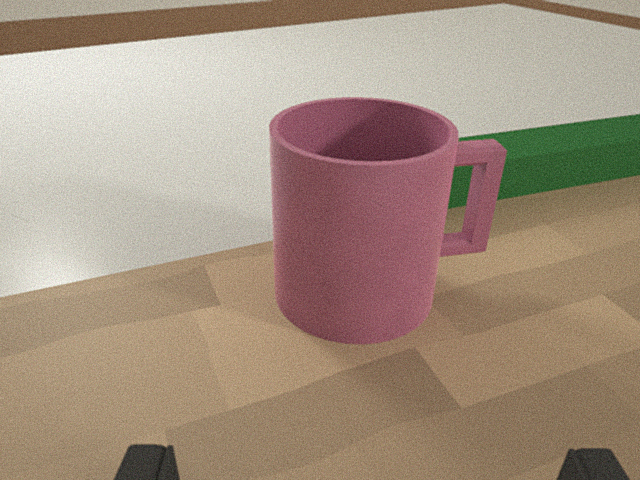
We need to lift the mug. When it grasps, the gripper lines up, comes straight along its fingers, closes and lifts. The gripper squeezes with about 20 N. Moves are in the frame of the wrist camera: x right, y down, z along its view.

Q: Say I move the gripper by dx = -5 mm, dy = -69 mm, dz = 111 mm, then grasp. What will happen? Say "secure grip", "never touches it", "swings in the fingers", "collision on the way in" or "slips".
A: collision on the way in

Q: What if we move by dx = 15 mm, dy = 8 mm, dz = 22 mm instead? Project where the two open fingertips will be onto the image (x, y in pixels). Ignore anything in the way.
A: (254, 463) and (579, 466)
